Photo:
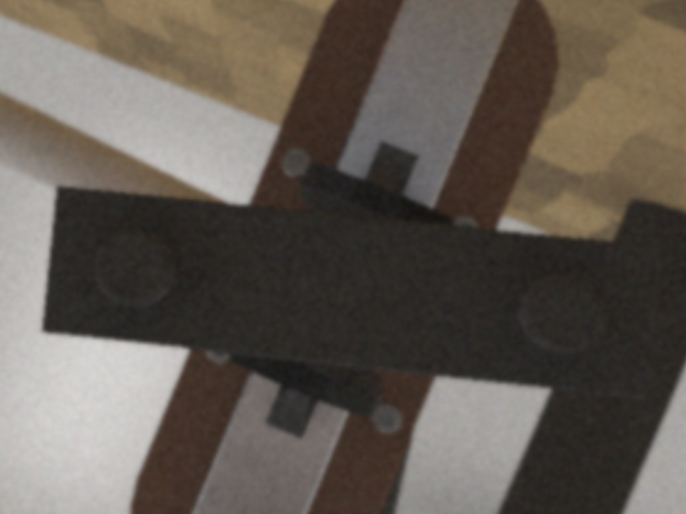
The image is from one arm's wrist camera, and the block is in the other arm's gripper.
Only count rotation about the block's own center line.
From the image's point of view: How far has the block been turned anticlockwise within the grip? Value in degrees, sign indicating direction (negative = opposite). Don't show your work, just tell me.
16.3

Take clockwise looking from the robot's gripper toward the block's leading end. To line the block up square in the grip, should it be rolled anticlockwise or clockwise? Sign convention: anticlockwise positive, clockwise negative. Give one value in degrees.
16.3
